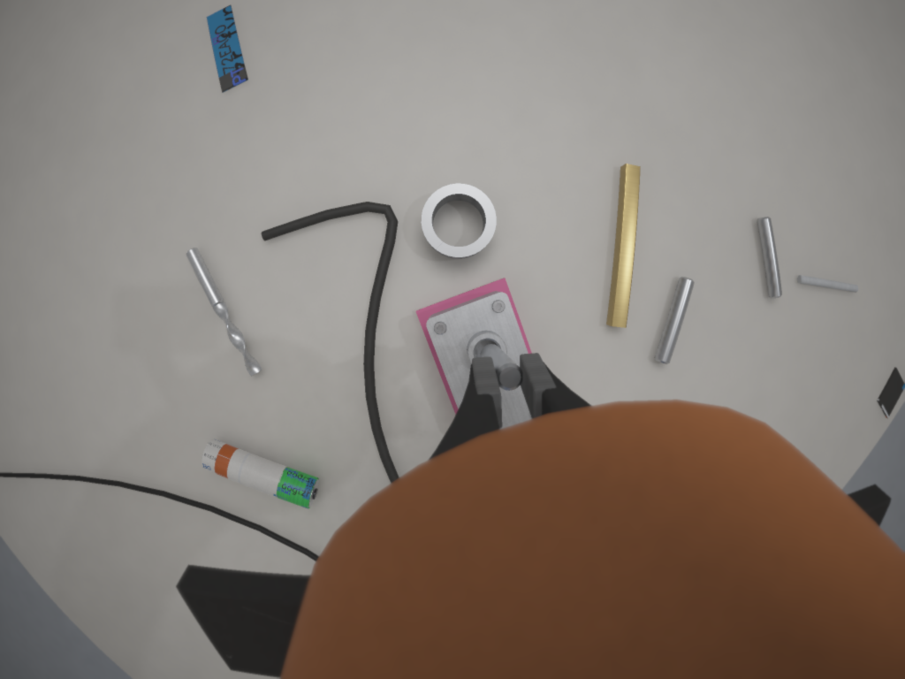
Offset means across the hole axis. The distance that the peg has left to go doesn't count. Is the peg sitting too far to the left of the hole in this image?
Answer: No
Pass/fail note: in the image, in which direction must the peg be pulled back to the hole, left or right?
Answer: Left
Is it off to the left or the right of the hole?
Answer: right
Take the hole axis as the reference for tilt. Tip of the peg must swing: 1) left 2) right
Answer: 2
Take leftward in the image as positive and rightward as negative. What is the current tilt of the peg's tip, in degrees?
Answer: 3°
